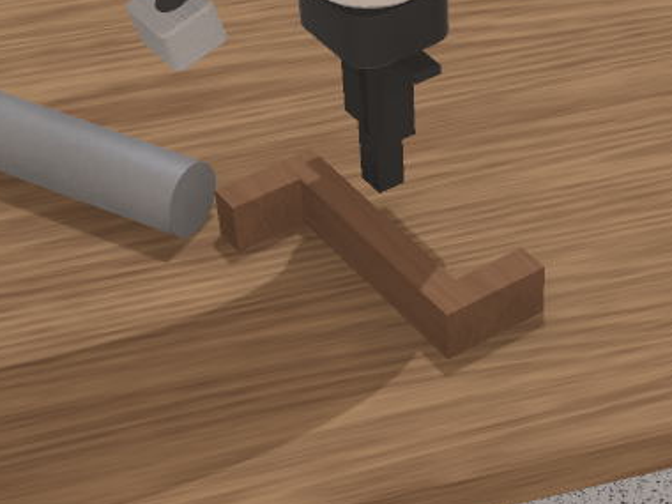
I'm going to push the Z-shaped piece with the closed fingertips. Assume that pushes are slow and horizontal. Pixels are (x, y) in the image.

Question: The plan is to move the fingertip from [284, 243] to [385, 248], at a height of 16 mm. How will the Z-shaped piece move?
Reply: It slides along with almost no turn.
